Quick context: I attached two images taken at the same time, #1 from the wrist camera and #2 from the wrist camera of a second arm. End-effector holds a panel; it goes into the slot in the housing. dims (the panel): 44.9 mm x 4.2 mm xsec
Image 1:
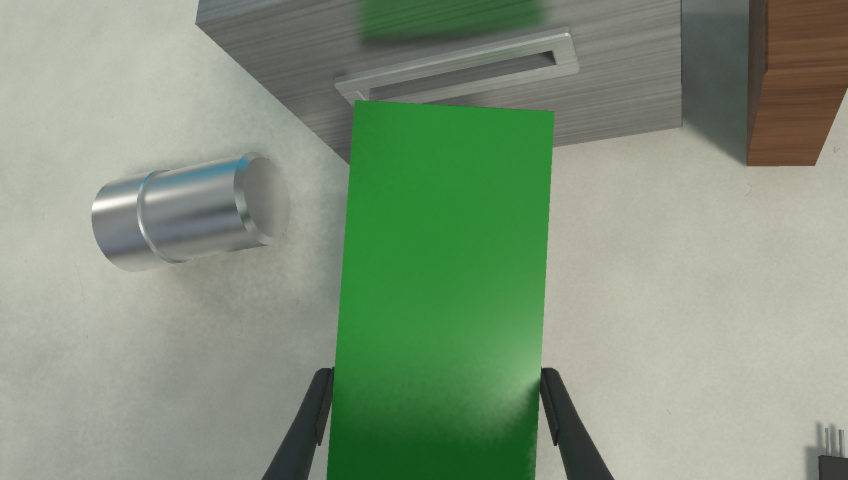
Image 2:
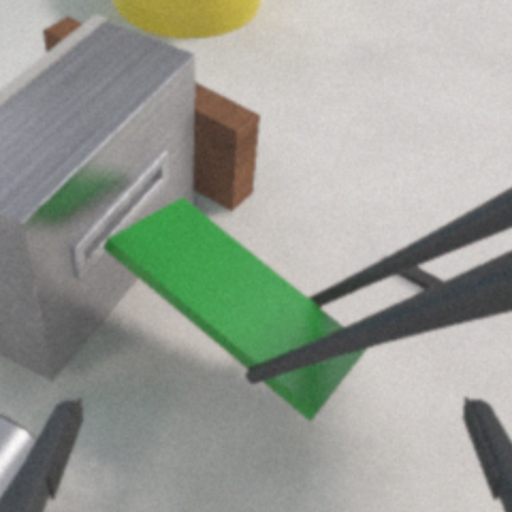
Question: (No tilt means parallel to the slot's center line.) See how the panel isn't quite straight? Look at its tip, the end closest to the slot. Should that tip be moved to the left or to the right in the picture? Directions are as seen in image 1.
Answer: Left
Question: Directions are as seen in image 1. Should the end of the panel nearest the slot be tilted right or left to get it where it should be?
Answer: left
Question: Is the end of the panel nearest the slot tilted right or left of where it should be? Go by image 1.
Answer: right
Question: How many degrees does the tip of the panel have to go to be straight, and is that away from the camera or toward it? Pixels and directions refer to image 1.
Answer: 16°, away from the camera
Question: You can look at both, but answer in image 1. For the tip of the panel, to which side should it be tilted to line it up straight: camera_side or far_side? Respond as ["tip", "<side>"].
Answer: ["tip", "far_side"]
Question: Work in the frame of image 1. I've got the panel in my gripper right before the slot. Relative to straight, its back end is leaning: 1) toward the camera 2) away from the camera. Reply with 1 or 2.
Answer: 2
